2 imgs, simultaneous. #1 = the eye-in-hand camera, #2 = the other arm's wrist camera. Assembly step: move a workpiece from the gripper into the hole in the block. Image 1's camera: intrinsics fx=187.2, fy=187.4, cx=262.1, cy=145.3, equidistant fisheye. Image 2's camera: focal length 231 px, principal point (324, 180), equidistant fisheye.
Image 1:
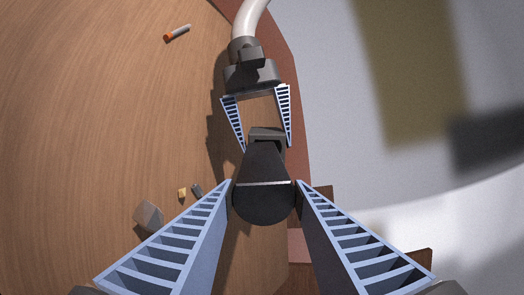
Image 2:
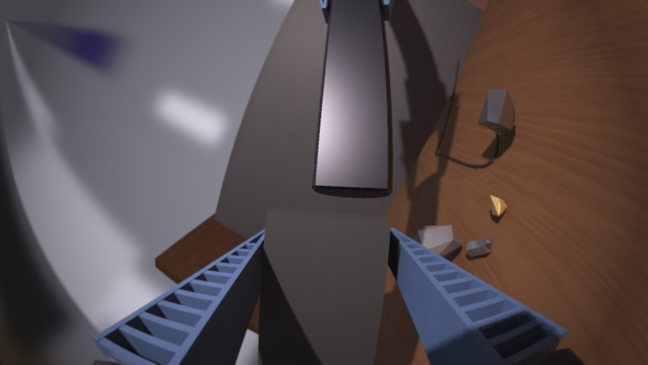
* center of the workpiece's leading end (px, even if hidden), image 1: (261, 150)
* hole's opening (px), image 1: (267, 148)
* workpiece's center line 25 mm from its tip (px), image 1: (261, 154)
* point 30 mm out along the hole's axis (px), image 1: (267, 153)
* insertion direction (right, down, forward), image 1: [-0.01, -0.20, 0.98]
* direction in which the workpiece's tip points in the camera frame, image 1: [-0.02, -0.19, 0.98]
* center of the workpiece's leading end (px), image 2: (351, 193)
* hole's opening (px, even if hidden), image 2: (333, 215)
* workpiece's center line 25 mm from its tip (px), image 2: (354, 147)
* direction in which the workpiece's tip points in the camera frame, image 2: [-0.07, 0.98, -0.19]
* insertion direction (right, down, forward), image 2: [-0.09, 0.98, -0.20]
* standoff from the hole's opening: 12 mm
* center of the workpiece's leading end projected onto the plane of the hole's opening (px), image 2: (350, 216)
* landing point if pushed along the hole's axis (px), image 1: (261, 148)
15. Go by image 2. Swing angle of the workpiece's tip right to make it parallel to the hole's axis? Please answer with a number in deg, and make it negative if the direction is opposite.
-1
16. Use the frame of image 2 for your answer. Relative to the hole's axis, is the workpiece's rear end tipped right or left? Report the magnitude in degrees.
1° left
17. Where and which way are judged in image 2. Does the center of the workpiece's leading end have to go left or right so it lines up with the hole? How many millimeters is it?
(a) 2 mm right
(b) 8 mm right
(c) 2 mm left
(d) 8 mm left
d
